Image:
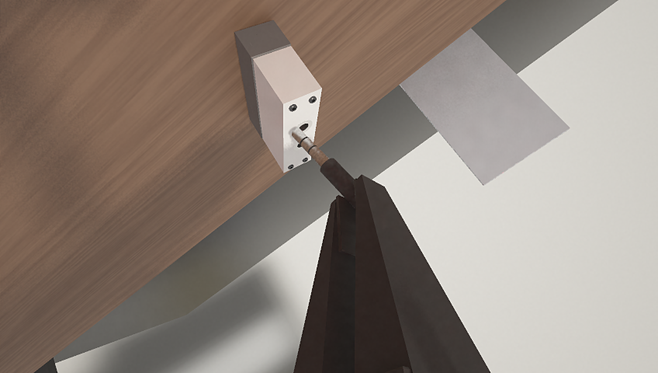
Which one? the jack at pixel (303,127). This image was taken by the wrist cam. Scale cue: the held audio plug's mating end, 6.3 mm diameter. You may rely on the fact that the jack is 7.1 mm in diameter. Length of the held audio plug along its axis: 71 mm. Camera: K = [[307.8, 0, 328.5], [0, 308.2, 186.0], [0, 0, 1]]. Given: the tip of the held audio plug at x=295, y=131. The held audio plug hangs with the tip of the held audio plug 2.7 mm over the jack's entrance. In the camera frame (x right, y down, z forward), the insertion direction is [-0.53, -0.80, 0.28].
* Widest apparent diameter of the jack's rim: 12 px
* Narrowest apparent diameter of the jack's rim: 6 px

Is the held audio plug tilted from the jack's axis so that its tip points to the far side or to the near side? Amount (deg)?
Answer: Far side, 7.3°

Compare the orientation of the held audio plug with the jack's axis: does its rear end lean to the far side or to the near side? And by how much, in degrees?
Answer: Near side, 7.3°
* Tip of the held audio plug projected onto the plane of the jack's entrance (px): x=292, y=128
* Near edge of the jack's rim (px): x=301, y=125
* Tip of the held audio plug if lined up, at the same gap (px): x=305, y=130
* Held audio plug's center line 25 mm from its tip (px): x=321, y=159

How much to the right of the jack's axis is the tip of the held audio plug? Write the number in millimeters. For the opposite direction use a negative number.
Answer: -5

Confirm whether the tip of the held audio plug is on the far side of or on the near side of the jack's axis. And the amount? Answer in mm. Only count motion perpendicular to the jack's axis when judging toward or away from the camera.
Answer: Near side, 6 mm
